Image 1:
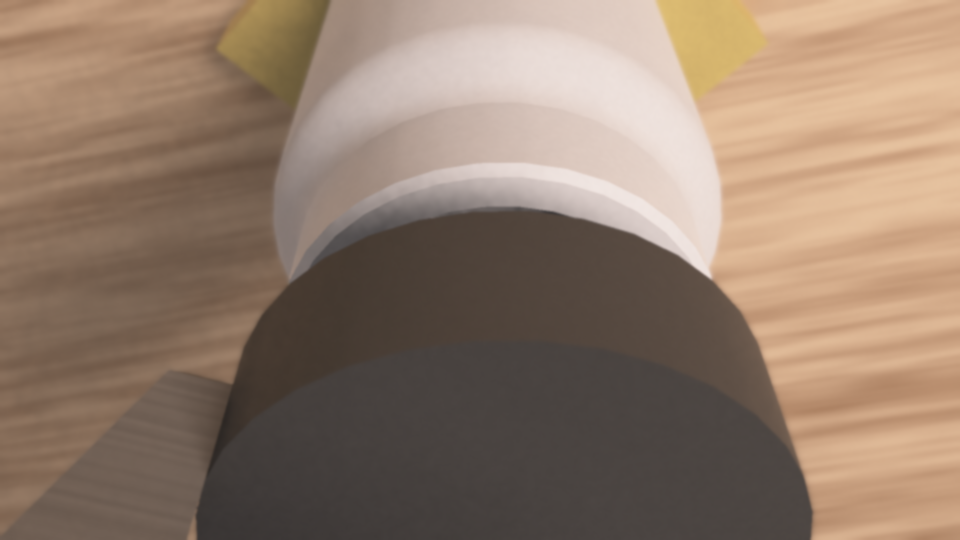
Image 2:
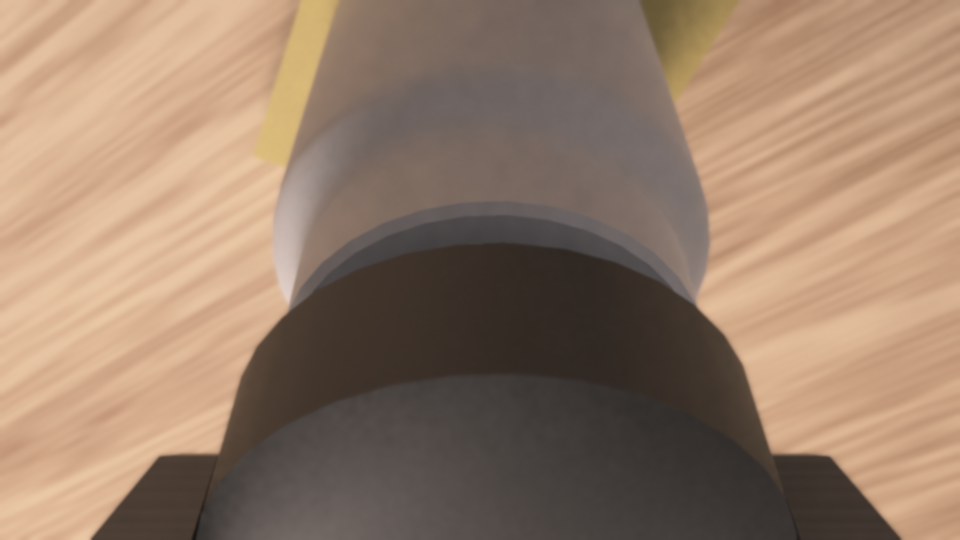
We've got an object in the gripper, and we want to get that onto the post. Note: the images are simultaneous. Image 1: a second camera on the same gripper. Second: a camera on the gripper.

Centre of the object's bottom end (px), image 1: [500, 424]
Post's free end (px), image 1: [500, 354]
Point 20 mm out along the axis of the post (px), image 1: [503, 496]
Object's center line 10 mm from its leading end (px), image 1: [501, 501]
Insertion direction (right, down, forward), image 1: [0.00, -0.62, 0.78]
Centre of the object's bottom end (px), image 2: [493, 445]
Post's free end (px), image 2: [492, 382]
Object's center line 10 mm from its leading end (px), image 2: [494, 523]
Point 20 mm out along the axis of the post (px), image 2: [494, 524]
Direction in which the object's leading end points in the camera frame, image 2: [0.00, -0.62, 0.78]
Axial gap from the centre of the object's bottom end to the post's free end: 10.2 mm
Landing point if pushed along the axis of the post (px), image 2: [492, 378]
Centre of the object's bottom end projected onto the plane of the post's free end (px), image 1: [498, 357]
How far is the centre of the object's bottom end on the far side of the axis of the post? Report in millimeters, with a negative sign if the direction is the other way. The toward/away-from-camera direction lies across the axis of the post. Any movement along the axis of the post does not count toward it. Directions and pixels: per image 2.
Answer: -0.5
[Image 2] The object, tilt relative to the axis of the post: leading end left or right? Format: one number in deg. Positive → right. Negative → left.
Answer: -0.1
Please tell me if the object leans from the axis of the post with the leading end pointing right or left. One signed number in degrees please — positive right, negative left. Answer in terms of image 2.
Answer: -0.1
